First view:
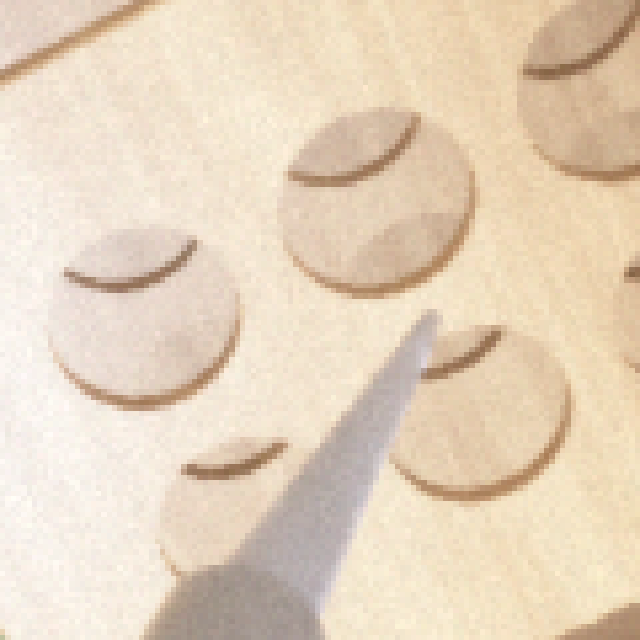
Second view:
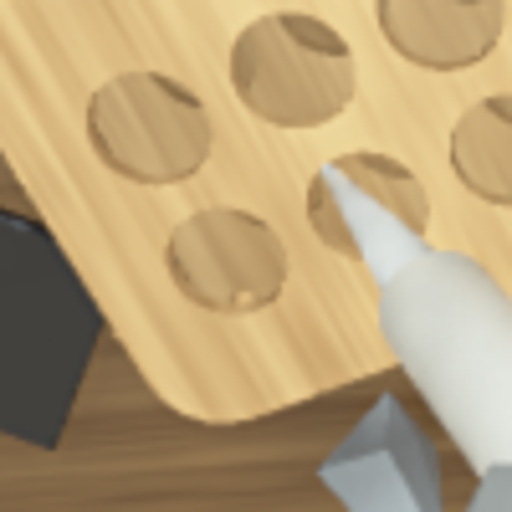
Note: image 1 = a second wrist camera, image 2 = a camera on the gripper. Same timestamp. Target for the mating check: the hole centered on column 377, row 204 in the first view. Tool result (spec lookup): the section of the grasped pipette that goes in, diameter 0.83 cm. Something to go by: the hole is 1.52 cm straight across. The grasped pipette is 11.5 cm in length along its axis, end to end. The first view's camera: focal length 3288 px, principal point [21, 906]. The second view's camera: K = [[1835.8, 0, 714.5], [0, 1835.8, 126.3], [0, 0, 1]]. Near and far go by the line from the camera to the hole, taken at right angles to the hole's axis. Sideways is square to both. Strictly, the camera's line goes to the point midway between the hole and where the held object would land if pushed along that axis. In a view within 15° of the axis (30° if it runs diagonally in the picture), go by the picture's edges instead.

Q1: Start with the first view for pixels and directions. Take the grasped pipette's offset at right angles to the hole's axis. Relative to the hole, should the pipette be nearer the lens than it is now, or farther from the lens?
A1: Nearer

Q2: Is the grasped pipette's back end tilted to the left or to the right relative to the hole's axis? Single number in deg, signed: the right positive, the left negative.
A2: -25.2

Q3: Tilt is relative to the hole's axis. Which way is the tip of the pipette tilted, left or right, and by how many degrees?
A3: Right, 25.2 degrees

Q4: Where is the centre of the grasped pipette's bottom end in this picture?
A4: [432, 318]

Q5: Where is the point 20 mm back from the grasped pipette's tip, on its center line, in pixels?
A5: [355, 449]

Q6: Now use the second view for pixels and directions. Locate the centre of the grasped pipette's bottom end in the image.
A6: [327, 169]

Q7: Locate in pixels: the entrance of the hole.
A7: [367, 207]

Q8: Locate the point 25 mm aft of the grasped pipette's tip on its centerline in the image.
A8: [382, 238]

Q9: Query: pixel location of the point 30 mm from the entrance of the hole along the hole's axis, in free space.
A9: [320, 328]

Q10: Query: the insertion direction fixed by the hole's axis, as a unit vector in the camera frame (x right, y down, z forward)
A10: [0.00, -0.40, 0.92]

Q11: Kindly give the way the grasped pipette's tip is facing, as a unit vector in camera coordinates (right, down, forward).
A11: [-0.42, -0.28, 0.86]

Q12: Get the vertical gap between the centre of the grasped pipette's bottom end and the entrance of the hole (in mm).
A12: 5.0

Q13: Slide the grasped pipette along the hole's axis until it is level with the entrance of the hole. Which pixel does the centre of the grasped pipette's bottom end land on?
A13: [335, 152]

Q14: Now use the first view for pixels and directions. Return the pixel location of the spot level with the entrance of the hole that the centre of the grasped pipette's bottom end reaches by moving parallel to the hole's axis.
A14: [421, 293]

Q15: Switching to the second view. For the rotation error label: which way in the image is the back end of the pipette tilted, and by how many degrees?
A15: Right, 20.1°

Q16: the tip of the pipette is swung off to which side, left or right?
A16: left
